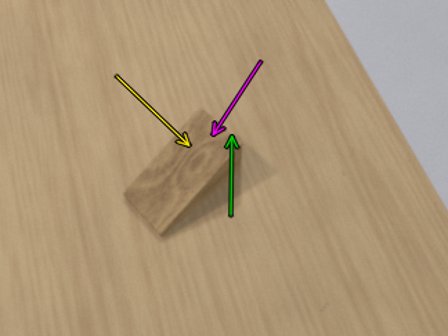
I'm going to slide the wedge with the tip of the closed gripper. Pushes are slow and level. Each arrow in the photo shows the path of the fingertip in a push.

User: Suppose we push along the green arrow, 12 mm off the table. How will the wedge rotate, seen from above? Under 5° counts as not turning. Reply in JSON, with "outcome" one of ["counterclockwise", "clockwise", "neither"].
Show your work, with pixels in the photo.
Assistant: The push goes from [230, 215] to [232, 136].
In the photo, it goes mostly up.
The center of mass is at [192, 166]. Projected to the push's height, it's at [191, 160].
The push's line passes right of the center of mass.
Pushing up, right of the center of mass, turns it counterclockwise.
Answer: {"outcome": "counterclockwise"}
